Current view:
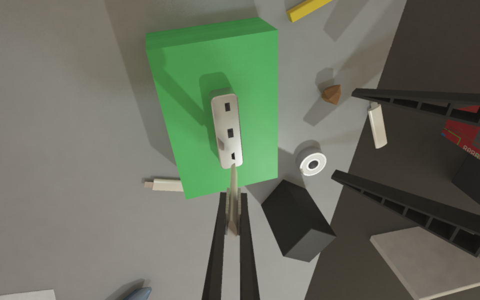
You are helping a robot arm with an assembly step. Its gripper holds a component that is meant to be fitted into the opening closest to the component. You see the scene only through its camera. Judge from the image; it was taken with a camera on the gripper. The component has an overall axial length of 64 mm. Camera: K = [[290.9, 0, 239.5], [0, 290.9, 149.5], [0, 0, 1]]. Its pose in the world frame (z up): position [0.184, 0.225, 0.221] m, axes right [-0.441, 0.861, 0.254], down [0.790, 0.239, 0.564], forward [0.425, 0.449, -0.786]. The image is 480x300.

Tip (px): (234, 166)
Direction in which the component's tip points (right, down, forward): [-0.01, -0.48, 0.88]
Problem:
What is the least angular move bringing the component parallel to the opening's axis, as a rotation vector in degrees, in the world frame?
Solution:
[-16, 0, 0]
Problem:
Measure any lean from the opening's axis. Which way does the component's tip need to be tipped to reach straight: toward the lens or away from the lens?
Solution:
Toward the lens, by 11°.
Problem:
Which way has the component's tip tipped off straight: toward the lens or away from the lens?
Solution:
Away from the lens, by 11°.
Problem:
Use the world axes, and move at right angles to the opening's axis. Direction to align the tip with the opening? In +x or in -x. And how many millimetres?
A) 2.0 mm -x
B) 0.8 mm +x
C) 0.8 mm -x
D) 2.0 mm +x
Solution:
A
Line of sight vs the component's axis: 32°
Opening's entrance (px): (233, 156)
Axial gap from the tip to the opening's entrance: 10.8 mm
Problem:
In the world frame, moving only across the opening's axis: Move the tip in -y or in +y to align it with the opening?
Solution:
+y
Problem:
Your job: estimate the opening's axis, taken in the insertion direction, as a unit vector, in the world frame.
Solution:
[0.00, 0.00, -1.00]
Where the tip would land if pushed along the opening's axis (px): (230, 158)
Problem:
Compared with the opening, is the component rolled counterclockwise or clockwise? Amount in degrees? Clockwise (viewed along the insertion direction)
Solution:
Unclear from this view: probably between 28° clockwise and 5° counterclockwise. A closer look or another angle would help.
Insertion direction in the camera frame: [-0.25, -0.56, 0.79]
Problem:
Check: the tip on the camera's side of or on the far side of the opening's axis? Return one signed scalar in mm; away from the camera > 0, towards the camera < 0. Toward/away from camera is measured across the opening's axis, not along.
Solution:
0.6
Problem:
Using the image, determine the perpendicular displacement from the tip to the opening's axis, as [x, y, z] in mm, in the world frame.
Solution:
[-2.0, 1.3, 0.0]
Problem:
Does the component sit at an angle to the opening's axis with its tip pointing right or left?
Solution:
Right
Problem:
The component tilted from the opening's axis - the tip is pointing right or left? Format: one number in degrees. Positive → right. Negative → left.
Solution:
12
